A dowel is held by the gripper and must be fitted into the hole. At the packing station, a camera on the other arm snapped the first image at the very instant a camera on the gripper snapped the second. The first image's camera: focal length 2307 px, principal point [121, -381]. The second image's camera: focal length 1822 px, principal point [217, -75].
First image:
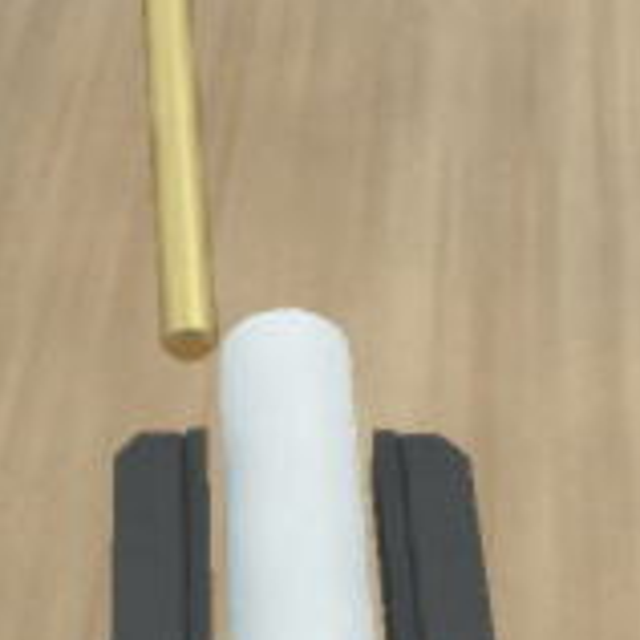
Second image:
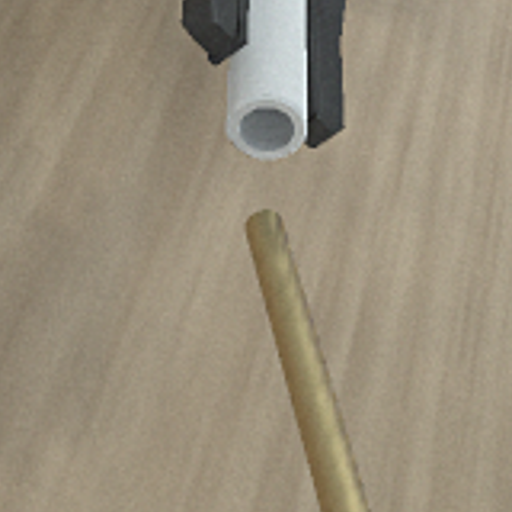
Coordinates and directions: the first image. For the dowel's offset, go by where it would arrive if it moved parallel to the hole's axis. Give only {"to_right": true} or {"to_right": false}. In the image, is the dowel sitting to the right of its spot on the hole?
{"to_right": false}

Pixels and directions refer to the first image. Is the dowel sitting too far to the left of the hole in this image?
Yes

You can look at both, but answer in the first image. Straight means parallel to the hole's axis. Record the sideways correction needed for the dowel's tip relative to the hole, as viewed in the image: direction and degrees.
Left, 2°

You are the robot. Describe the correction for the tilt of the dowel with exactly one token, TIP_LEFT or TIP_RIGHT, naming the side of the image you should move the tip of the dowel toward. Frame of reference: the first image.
TIP_LEFT

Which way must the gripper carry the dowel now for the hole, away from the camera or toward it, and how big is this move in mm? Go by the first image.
Toward the camera, 5 mm.

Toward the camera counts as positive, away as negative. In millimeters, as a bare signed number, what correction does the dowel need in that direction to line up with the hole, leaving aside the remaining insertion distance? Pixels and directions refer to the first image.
5

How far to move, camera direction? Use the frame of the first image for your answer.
5 mm toward the camera.

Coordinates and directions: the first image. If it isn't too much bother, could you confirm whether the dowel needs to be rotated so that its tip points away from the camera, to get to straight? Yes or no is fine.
No
